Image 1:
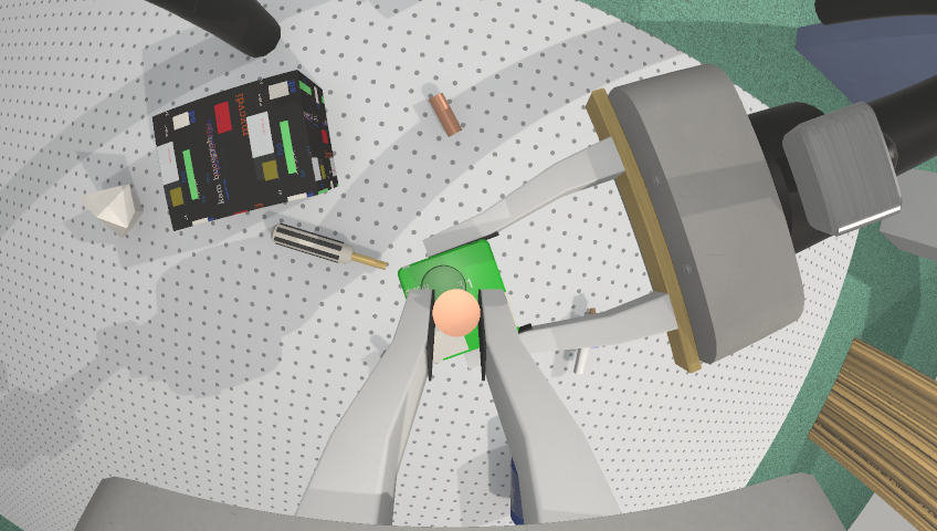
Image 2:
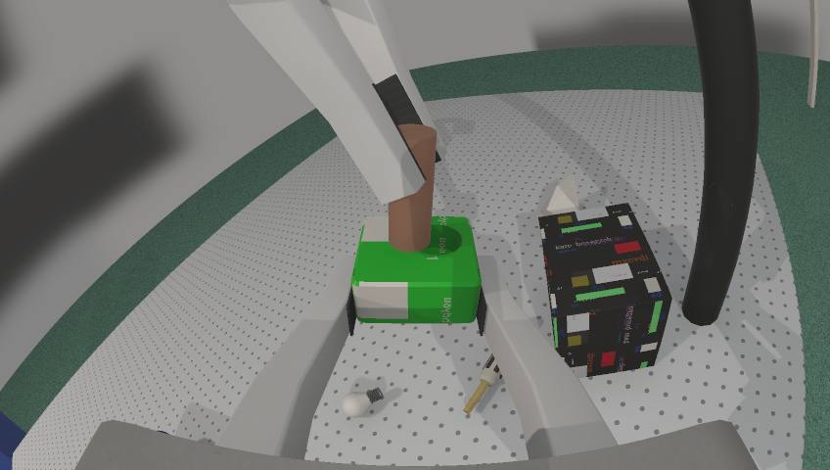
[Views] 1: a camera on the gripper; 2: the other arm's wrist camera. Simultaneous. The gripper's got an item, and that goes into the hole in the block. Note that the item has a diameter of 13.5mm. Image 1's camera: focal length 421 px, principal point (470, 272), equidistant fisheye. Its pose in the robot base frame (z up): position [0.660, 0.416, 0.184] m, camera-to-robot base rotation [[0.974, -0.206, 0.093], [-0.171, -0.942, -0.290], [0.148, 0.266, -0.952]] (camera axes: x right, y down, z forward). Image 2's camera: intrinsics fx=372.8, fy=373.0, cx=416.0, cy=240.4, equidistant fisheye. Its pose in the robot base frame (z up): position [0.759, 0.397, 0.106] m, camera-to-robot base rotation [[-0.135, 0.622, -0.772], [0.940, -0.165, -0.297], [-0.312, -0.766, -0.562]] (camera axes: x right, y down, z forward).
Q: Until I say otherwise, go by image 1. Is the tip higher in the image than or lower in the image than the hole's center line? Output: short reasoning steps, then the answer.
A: Tip at (456, 309), hole at (443, 288)
Gap along the axis ≈ 1.4 mm
Pushed straight in, it lands at (456, 308)
Its miss has a component of 20.8 px down in the image
Scale that way ≈ 2.69 px/mm
Offset = 20.8 / 2.69 = 7.7 mm
Final answer: Lower
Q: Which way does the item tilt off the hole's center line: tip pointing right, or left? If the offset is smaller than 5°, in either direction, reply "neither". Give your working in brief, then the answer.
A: Tip at (456, 309)
30 mm back along its center line: (456, 312)
If it were straight, that would be at (458, 315)
The difference has a component of 1.8 px left
At about 3.36 px/mm, that's 1.8 / 3.36 = 0.5 mm
Its rear end leans asin(0.5 / 30) = 1° that way, so its tip points right
Final answer: neither
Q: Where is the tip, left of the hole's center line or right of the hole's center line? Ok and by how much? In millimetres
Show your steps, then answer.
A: Tip at (456, 309), hole at (443, 288)
Gap along the axis ≈ 1.4 mm
Pushed straight in, it lands at (456, 308)
Its miss has a component of 13.1 px right
Scale that way ≈ 2.69 px/mm
Offset = 13.1 / 2.69 = 4.9 mm
Final answer: Right, 4.9 mm
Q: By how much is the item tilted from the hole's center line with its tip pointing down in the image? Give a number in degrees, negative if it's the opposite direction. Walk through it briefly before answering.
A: Tip at (456, 309)
30 mm back along its center line: (456, 312)
If it were straight, that would be at (458, 315)
The difference has a component of 2.8 px up in the image
At about 3.35 px/mm, that's 2.8 / 3.35 = 0.8 mm
Its rear end leans asin(0.8 / 30) = 2° that way, so its tip points down in the image
Final answer: +2
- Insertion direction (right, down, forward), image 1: [-0.05, 0.03, 1.00]
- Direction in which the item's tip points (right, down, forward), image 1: [-0.03, 0.06, 1.00]
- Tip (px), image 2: (409, 239)
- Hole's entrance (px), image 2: (436, 239)
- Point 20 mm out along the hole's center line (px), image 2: (438, 185)
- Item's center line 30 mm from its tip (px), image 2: (411, 152)
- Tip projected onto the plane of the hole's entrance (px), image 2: (409, 242)
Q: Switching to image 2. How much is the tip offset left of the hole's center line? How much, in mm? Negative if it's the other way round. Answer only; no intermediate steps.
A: +8.9
